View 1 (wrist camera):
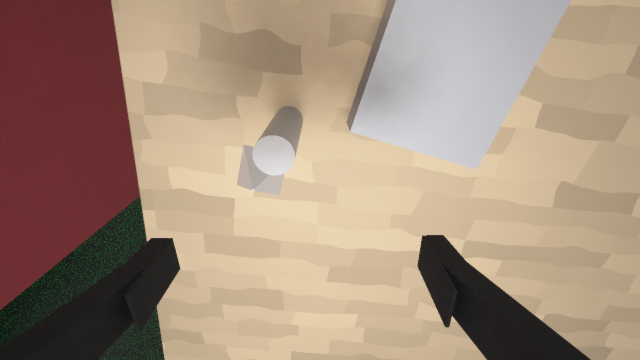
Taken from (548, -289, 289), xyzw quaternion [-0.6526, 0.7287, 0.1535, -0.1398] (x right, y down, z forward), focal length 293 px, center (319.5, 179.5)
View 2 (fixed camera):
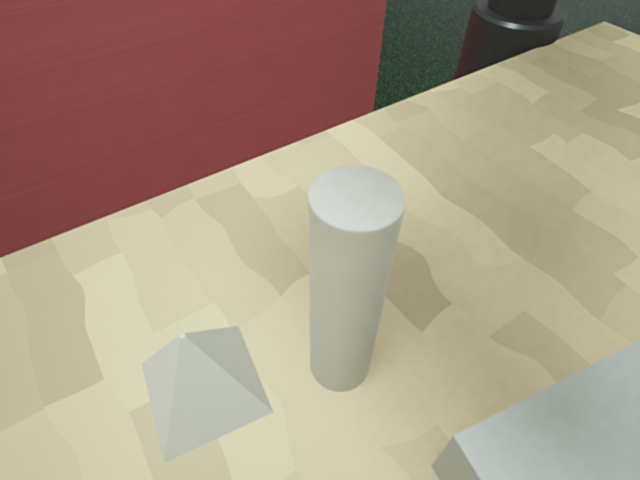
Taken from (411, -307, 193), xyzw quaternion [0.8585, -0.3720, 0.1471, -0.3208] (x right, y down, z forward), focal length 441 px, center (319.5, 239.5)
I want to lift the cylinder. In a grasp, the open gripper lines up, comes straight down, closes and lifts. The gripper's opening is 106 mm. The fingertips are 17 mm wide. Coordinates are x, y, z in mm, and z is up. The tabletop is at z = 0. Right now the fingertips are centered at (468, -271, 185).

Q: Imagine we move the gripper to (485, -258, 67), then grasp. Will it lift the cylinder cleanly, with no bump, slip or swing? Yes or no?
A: Yes
